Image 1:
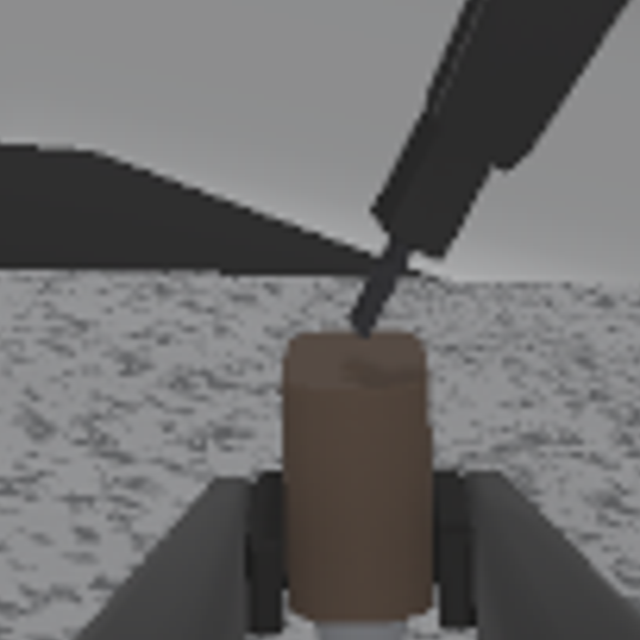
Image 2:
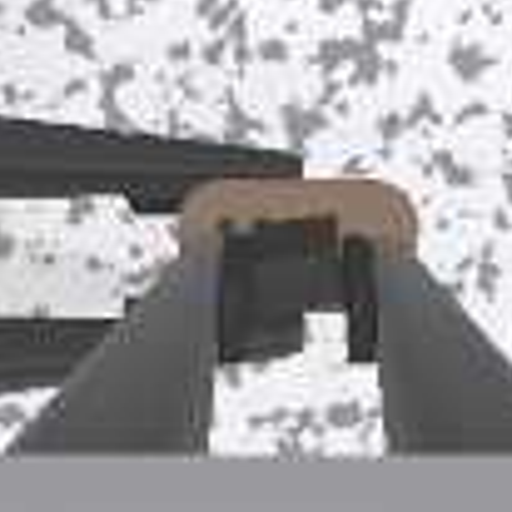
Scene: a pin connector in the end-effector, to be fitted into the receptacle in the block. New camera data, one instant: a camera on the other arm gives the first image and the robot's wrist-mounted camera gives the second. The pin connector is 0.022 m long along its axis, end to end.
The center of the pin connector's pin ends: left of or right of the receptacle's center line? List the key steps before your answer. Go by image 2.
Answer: Leading end at (297, 223), receptacle at (243, 226)
Gap along the axis ≈ 1.9 mm
Pushed straight in, it lands at (297, 228)
Its miss has a component of 53.8 px right
Scale that way ≈ 10.14 px/mm
Offset = 53.8 / 10.14 = 5.3 mm
Answer: right
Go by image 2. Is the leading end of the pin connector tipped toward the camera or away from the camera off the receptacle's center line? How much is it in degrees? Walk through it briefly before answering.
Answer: Leading end at (297, 223)
20 mm back along its center line: (296, 277)
If it were straight, that would be at (295, 162)
The difference has a component of 107.5 px toward the camera
At about 11.08 px/mm, that's 107.5 / 11.08 = 9.7 mm
Its rear end leans asin(9.7 / 20) = 29° that way, so its leading end points away from the camera
Answer: 29° away
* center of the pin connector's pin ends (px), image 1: (356, 329)
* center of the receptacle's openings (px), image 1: (354, 371)
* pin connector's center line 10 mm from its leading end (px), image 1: (423, 201)
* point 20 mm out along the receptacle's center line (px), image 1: (346, 70)
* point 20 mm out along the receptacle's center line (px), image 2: (234, 166)
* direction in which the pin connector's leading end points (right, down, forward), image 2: [0.00, -0.32, 0.95]
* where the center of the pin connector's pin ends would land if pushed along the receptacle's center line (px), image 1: (357, 357)
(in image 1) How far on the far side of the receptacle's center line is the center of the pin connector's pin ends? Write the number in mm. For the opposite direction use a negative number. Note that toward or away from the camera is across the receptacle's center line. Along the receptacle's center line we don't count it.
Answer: 5.3
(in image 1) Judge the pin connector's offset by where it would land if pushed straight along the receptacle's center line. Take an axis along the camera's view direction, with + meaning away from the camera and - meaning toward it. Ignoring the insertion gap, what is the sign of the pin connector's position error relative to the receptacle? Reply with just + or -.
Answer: +
